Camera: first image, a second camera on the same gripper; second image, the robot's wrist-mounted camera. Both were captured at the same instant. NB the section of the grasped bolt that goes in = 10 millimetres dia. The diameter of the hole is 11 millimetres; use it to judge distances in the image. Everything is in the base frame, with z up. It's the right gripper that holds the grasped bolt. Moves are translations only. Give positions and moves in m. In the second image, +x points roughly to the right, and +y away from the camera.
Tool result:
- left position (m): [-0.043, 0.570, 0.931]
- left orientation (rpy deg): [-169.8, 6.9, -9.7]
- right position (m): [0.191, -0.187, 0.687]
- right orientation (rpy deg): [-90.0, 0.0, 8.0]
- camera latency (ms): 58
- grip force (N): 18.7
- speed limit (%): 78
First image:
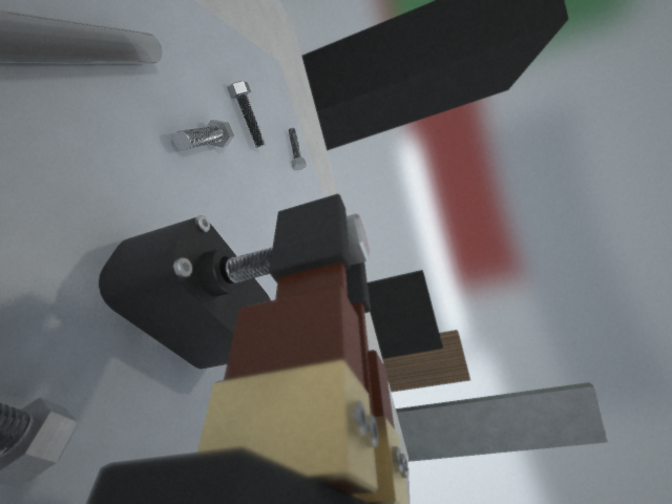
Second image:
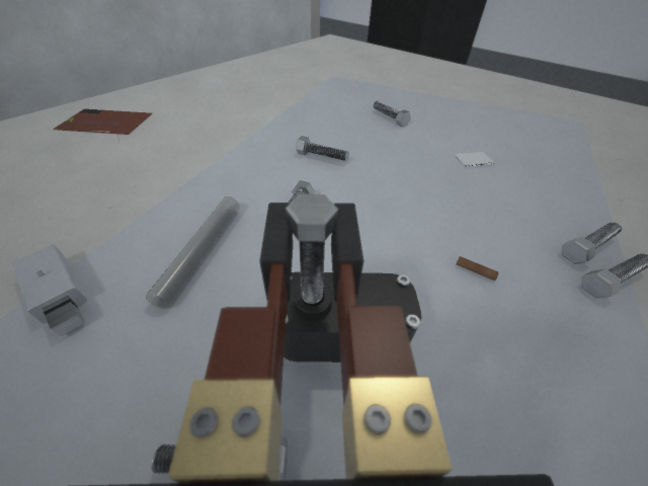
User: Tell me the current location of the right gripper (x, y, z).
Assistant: [0.191, -0.187, 0.687]

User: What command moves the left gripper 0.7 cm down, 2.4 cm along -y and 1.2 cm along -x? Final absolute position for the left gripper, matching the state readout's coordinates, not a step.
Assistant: [-0.055, 0.546, 0.924]

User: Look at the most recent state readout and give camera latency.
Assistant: 58 ms

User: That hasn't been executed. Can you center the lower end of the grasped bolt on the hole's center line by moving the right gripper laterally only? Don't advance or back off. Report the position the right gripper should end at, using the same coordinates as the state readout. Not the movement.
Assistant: [0.191, -0.185, 0.687]
